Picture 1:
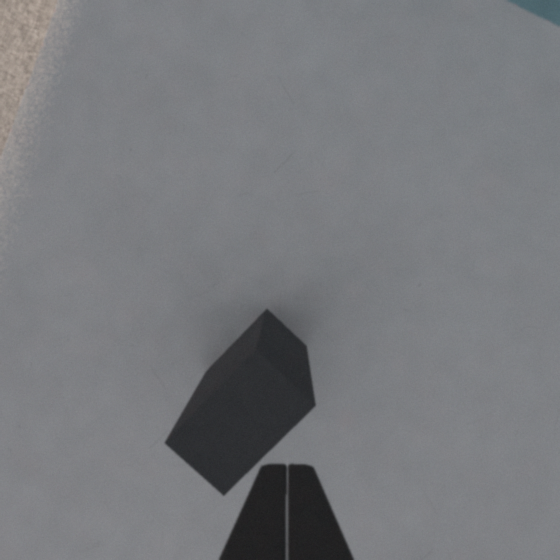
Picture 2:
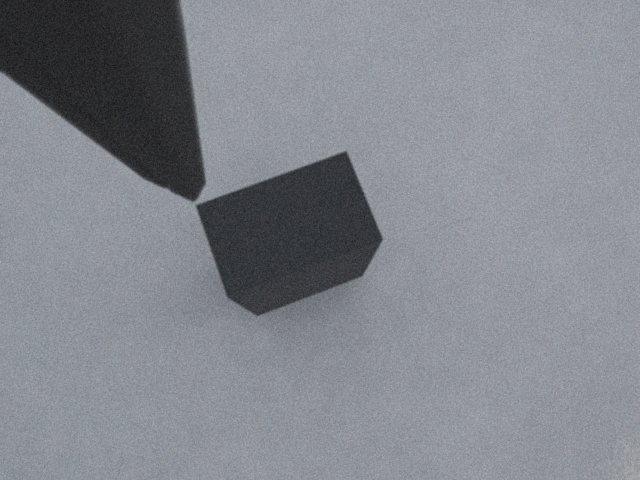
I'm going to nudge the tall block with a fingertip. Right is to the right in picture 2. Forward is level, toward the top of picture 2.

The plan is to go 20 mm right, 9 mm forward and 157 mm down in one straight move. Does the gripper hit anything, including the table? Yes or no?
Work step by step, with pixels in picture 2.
Path of the gripper's tip: (175, 181) to (296, 260)
Height above the table: 135 mm to -22 mm
After 54 mm, a finger hits the tall block at (257, 226).
Answer: Yes
